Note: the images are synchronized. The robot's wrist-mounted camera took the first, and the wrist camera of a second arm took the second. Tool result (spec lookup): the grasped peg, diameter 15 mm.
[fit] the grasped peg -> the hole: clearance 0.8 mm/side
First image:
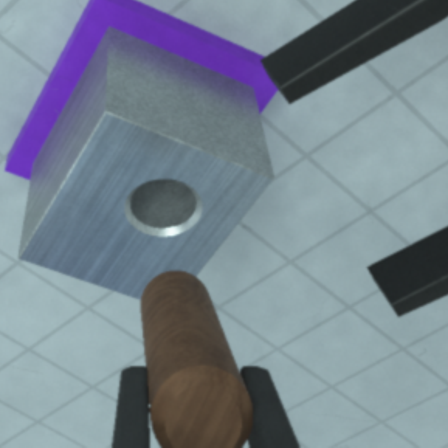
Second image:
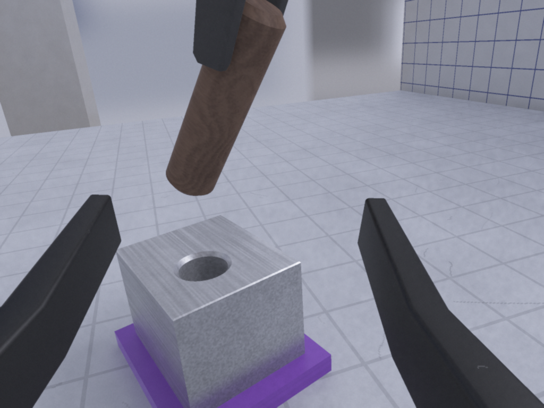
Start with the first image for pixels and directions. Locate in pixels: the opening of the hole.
[163, 208]
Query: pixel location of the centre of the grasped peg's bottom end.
[174, 302]
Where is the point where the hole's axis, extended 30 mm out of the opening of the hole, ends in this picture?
[168, 306]
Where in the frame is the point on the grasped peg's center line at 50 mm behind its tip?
[200, 409]
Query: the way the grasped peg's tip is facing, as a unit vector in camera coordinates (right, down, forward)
[0.00, -0.02, 1.00]
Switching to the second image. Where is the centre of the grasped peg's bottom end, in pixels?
[188, 183]
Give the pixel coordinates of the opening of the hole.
[202, 265]
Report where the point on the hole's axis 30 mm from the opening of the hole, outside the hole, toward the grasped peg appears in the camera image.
[189, 179]
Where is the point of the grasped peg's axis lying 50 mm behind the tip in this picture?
[252, 22]
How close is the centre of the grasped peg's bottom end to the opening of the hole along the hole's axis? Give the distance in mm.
29.4 mm
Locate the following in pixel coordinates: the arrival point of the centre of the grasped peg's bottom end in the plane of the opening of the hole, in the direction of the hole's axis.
[201, 267]
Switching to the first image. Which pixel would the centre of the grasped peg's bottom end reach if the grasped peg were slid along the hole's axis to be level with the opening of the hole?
[169, 206]
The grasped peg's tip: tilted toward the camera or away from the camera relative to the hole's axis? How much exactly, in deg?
Away, 32°
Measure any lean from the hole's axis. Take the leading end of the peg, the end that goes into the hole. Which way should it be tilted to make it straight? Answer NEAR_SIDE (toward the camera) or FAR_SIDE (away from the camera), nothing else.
NEAR_SIDE
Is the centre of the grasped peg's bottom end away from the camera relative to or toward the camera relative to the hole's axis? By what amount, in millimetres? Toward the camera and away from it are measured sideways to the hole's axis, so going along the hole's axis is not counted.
Toward, 0.5 mm
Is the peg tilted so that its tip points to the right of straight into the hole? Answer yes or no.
no
